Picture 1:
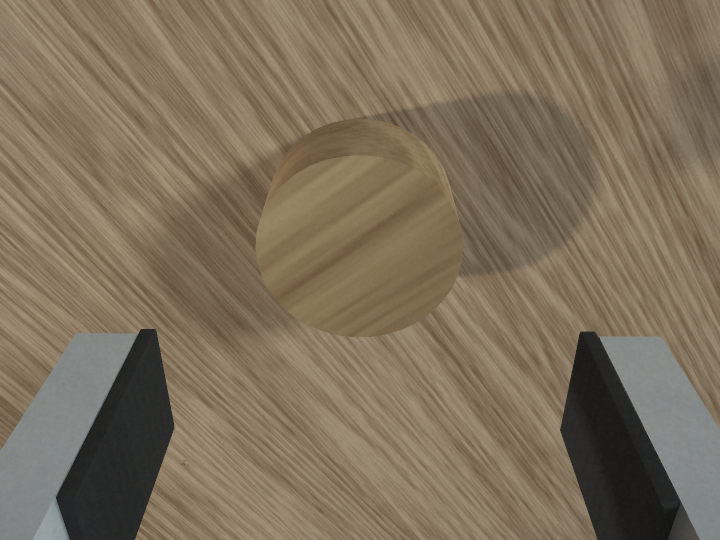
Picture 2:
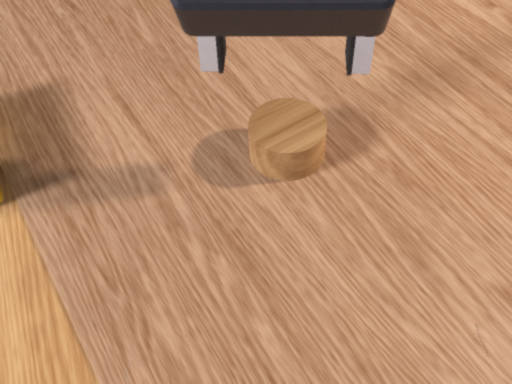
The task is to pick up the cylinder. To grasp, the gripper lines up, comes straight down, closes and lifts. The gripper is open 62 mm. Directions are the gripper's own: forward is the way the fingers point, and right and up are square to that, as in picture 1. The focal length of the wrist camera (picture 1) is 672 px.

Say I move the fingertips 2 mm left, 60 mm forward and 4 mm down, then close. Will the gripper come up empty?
No.
